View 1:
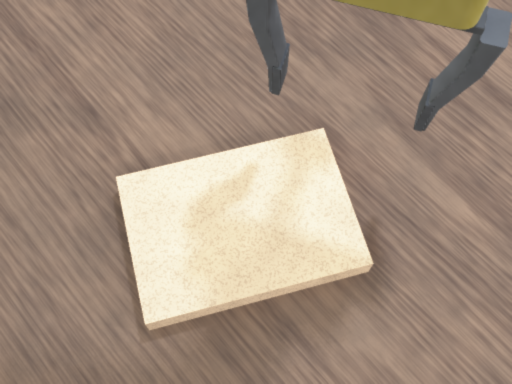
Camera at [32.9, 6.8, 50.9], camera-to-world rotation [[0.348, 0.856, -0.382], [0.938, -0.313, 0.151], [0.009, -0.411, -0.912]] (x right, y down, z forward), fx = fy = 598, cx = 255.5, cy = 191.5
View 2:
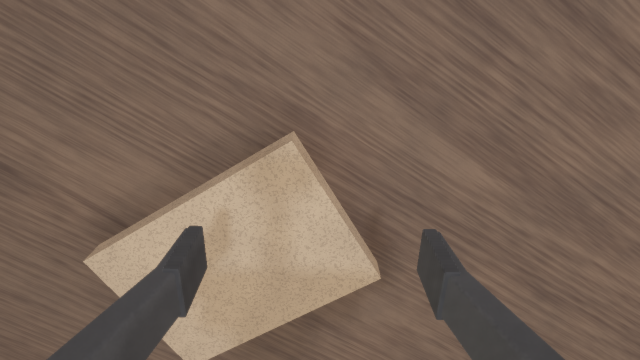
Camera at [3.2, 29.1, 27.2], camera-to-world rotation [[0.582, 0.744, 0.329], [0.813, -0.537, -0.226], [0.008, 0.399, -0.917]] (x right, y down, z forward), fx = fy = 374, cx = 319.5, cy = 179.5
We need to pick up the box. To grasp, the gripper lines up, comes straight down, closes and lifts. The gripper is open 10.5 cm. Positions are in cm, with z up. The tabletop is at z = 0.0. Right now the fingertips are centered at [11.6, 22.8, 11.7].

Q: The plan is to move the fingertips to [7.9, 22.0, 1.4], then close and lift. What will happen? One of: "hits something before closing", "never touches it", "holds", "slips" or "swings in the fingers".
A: slips
